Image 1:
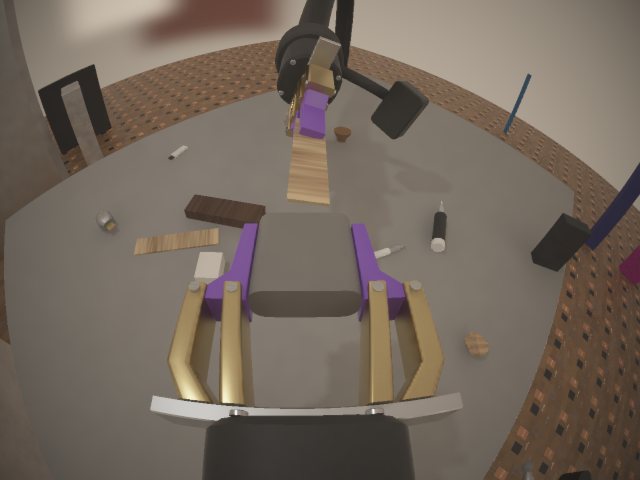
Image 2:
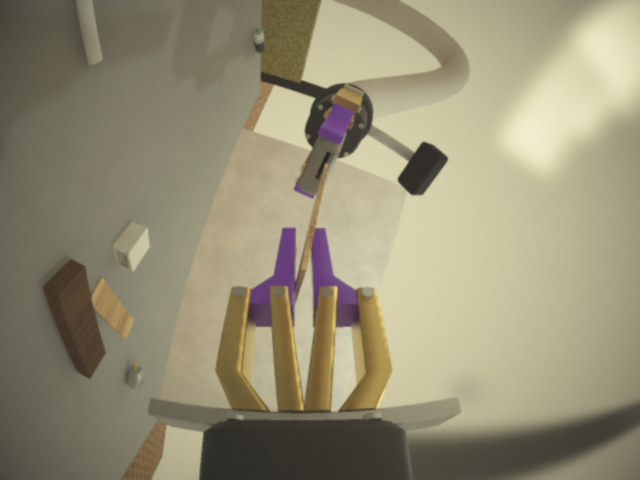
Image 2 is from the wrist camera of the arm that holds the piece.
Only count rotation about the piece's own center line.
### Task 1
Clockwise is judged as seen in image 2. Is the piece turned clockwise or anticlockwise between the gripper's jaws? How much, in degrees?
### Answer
Clockwise, 12°
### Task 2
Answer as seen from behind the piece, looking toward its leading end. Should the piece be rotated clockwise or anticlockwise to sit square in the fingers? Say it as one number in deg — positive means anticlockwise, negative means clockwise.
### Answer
+12
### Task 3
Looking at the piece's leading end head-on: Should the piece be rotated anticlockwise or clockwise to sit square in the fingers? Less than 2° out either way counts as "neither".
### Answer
Clockwise
